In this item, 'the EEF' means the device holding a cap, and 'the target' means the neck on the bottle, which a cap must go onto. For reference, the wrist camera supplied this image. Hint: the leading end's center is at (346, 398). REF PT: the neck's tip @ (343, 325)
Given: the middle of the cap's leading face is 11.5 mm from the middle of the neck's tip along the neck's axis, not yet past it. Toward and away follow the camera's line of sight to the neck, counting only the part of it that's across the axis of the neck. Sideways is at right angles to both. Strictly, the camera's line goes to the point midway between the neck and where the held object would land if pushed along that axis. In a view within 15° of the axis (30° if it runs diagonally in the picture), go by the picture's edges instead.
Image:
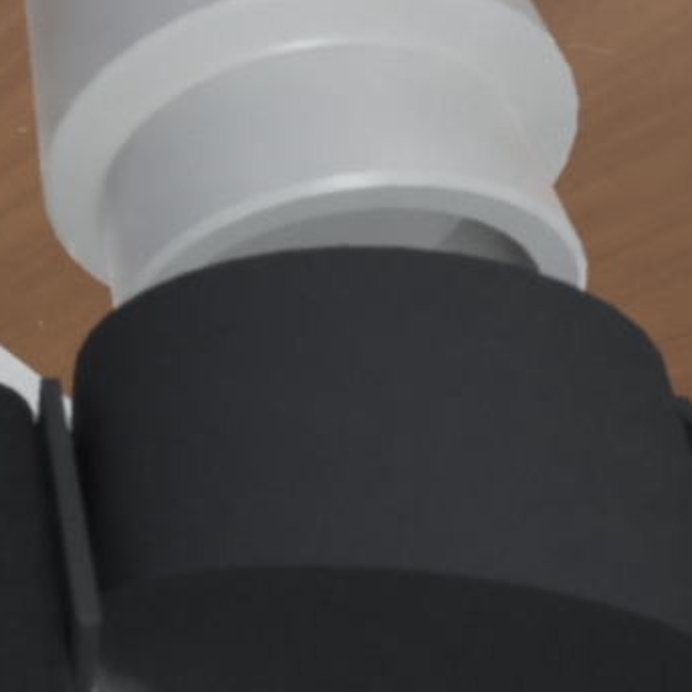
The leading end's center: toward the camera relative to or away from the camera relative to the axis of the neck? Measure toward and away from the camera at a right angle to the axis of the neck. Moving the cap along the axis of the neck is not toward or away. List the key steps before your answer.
Leading end at (346, 398), neck at (343, 325)
Gap along the axis ≈ 11.5 mm
Pushed straight on, it lands at (318, 302)
Its miss has a component of 27.1 px toward the camera
Scale that way ≈ 5.32 px/mm
Offset = 27.1 / 5.32 = 5.1 mm
Final answer: Toward
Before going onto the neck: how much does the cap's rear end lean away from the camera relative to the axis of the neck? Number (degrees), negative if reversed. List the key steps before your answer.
If it were straight, the cap would be seen about 60° from end-on
It's seen about 62° from end-on
Its rear end leans 62 - 60 = 2° away from the camera, so its leading end points toward the camera
Final answer: +2
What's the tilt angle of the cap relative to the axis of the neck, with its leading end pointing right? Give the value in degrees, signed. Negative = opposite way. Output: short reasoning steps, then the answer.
Leading end at (346, 398)
20 mm back along its center line: (367, 606)
If it were straight, that would be at (405, 603)
The difference has a component of 38.5 px left
At about 12.3 px/mm, that's 38.5 / 12.3 = 3.1 mm
Its rear end leans asin(3.1 / 20) = 9° that way, so its leading end points right
Final answer: +9
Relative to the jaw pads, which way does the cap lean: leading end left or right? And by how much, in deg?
Right, 8°
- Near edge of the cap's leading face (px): (298, 246)
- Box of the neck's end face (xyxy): [127, 185, 578, 432]
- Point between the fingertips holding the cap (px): (336, 478)
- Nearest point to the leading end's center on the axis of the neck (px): (372, 420)
